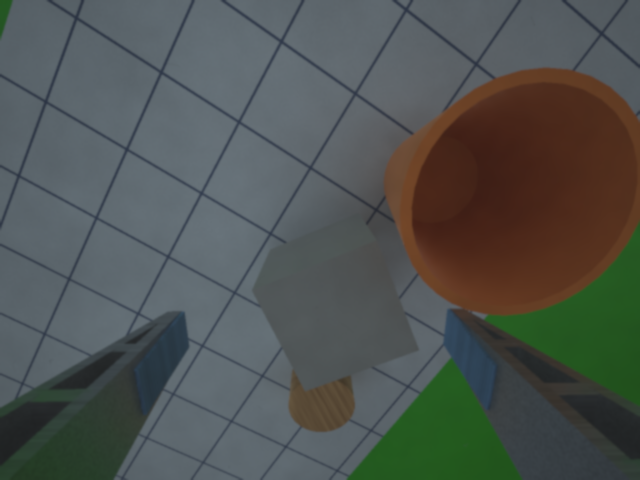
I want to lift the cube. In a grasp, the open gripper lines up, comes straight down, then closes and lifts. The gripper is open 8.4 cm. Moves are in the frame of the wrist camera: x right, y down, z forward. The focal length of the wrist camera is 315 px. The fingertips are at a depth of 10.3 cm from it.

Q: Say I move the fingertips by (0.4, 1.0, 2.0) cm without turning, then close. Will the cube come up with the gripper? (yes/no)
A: no

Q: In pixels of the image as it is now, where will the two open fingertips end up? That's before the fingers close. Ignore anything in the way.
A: (220, 339) and (435, 336)

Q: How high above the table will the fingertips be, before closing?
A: 5.9 cm
